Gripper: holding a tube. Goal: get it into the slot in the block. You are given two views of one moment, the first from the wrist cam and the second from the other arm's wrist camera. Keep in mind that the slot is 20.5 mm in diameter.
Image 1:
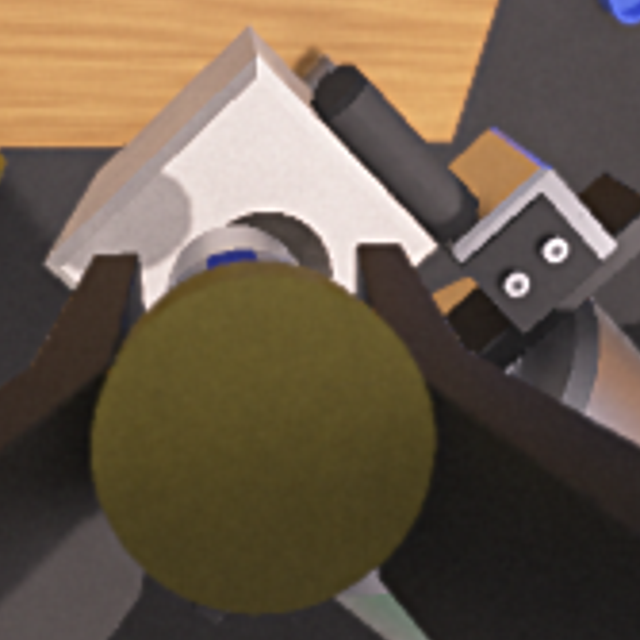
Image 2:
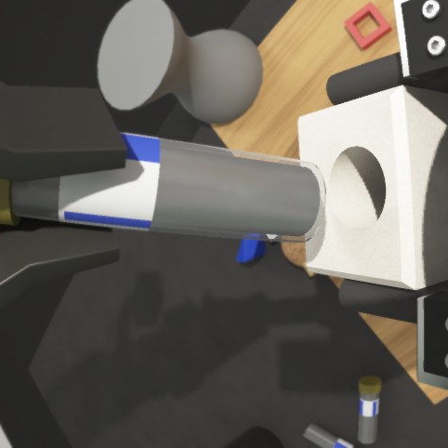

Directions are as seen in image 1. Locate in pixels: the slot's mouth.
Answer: [266, 275]
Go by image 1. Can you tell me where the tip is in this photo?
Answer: [234, 291]
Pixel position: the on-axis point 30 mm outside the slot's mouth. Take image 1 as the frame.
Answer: [275, 354]
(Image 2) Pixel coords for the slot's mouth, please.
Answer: [355, 188]
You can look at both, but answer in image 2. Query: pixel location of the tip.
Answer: [307, 202]
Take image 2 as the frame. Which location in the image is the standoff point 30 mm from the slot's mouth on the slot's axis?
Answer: [242, 195]
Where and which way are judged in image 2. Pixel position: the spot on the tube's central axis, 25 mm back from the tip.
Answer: [202, 190]
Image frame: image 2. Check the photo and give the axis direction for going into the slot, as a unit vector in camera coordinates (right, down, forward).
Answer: [0.82, -0.03, 0.56]
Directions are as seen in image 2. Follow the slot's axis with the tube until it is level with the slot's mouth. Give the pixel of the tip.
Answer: [344, 199]
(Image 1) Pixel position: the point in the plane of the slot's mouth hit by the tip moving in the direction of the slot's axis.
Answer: [234, 266]
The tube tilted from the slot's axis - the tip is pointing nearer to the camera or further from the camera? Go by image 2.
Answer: Nearer
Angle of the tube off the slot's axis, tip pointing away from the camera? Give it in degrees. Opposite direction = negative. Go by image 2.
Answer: -7
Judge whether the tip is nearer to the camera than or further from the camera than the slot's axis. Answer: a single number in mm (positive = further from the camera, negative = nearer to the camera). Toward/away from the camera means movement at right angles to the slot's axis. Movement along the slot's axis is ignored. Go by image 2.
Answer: 4.6
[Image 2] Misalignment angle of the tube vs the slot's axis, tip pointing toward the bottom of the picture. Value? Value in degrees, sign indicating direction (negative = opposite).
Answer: 9
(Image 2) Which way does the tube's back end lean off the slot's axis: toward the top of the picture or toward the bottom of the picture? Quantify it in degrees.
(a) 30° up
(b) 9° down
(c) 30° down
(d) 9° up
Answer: d
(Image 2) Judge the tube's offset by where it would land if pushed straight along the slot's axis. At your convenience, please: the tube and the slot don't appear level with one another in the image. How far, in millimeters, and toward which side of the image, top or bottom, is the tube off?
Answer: Toward the bottom, 2.5 mm
